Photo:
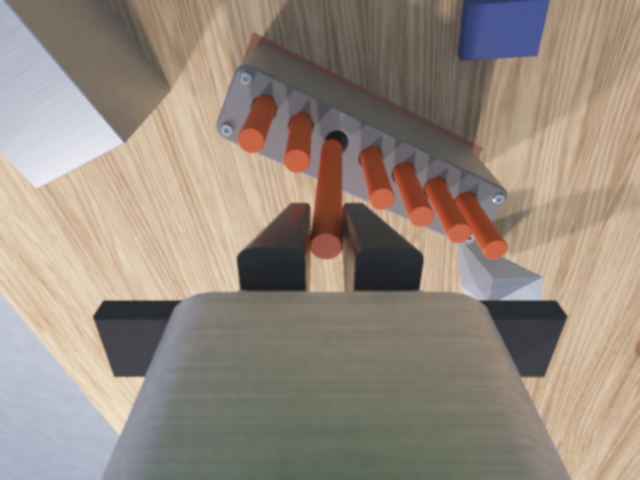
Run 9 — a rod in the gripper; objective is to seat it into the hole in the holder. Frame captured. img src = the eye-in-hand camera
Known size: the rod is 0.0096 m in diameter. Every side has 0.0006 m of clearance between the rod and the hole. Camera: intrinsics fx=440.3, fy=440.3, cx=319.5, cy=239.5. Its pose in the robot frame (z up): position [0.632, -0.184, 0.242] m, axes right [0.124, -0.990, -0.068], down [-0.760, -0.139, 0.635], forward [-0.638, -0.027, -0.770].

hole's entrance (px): (336, 142)
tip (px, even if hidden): (331, 149)
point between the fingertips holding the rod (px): (326, 223)
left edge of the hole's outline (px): (324, 143)
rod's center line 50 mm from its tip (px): (328, 200)
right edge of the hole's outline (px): (348, 141)
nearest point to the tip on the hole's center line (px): (337, 146)
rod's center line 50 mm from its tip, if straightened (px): (334, 200)
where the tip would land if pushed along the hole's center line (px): (331, 145)
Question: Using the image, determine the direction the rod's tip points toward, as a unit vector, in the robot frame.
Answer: [-0.14, 0.01, -0.99]
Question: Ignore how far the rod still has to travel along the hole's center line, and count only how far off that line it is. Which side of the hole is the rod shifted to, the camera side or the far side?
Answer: The far side, 1.2 mm.
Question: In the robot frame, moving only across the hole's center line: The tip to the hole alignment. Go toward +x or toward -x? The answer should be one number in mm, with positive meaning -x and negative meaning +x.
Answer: -1.7
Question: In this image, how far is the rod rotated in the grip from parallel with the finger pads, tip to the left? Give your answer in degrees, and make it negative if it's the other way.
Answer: -2
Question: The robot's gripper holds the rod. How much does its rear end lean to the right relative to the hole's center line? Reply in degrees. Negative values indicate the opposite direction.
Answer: -2
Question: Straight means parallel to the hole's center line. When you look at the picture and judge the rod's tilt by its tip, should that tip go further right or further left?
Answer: The tip should go further left.
